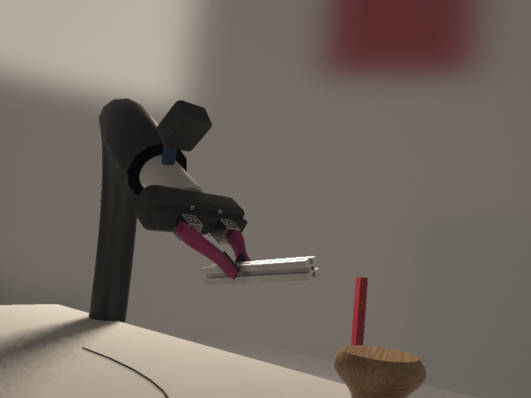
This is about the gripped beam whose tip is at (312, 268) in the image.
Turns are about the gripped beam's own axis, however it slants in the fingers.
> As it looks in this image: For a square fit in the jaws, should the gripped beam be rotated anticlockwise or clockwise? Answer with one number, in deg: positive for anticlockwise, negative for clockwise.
-15
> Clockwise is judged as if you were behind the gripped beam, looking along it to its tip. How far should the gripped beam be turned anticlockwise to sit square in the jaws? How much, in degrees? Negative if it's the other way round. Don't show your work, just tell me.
15
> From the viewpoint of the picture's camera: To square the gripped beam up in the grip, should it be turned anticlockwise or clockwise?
Clockwise
